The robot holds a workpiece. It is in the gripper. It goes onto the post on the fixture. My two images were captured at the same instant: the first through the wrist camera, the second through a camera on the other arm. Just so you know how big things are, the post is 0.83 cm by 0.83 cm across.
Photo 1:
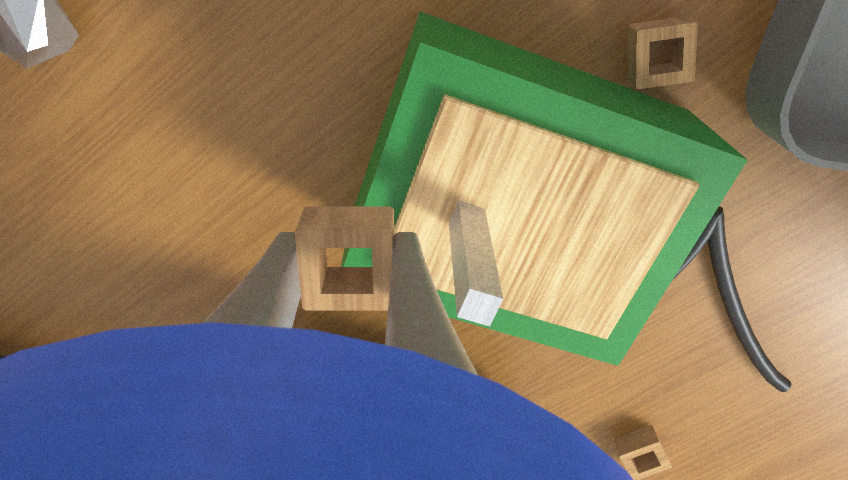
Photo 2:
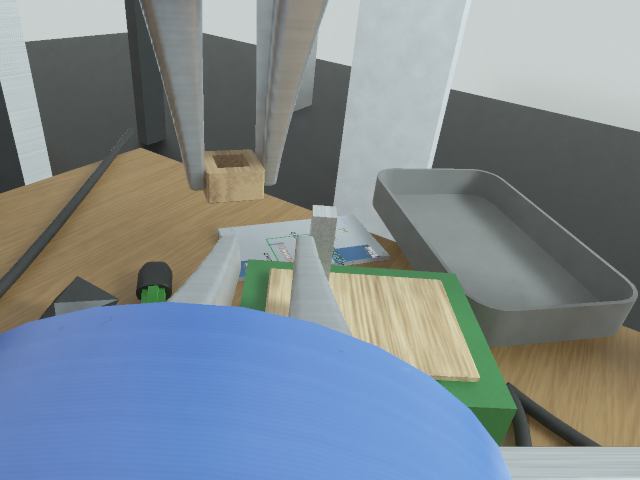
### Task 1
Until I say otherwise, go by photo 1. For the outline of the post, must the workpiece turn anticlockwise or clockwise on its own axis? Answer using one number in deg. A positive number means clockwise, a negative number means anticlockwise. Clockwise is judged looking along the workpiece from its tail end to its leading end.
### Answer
+19
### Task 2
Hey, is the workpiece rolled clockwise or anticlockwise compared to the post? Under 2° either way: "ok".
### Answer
Anticlockwise
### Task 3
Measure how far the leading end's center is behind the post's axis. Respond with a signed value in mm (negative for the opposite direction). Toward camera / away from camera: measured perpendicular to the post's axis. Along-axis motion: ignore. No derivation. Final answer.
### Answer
-18
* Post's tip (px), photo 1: (480, 307)
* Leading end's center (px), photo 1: (350, 245)
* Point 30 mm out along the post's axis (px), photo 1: (492, 396)
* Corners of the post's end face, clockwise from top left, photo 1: (469, 288), (503, 298), (489, 326), (457, 317)
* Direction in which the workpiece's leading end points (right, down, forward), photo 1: [-0.01, -0.48, 0.88]
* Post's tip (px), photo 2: (324, 211)
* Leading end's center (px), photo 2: (230, 189)
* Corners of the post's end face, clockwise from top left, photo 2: (312, 204), (336, 206), (337, 218), (313, 216)
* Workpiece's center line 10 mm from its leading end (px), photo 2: (230, 163)
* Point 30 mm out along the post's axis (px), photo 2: (335, 127)
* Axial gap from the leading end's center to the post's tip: 2 mm
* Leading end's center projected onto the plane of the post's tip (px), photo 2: (230, 194)
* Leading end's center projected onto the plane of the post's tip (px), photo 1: (351, 241)
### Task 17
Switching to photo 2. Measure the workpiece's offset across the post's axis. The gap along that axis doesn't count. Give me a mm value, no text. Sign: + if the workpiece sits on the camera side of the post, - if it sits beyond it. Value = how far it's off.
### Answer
-8
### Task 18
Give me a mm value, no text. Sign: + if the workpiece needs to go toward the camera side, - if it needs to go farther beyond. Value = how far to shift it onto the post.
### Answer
8
